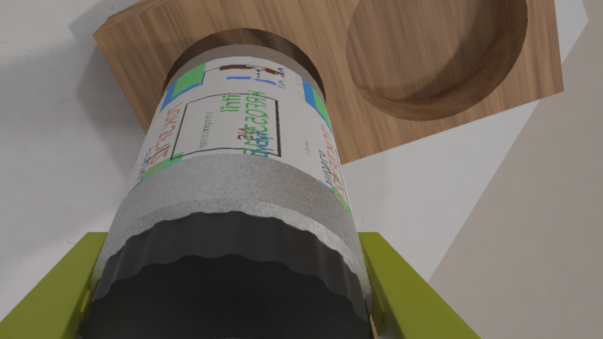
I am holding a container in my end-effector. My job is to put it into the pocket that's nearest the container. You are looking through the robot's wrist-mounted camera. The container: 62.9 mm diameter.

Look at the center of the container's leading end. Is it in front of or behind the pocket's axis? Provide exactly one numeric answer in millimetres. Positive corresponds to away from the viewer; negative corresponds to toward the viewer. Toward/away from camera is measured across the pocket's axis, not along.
1
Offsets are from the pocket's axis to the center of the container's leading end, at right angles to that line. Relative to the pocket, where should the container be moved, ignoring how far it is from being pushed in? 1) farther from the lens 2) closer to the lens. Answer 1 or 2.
2
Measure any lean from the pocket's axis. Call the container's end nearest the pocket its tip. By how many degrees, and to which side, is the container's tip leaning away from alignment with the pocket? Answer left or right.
2 degrees, right
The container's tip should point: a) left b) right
a
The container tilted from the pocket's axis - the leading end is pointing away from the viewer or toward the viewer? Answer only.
Toward
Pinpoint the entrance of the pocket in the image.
[243, 110]
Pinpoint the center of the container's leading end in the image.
[242, 123]
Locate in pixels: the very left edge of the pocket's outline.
[161, 112]
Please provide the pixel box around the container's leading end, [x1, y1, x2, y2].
[165, 47, 321, 187]
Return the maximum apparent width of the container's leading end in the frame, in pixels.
156 px
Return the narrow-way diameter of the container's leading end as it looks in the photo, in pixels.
138 px
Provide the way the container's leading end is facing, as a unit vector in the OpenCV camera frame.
[0.05, -0.52, 0.85]
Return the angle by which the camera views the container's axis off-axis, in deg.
28°
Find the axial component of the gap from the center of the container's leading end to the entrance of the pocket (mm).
8 mm
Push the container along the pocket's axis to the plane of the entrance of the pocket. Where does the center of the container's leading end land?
[242, 114]
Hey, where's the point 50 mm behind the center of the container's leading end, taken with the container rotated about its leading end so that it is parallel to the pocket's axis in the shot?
[243, 194]
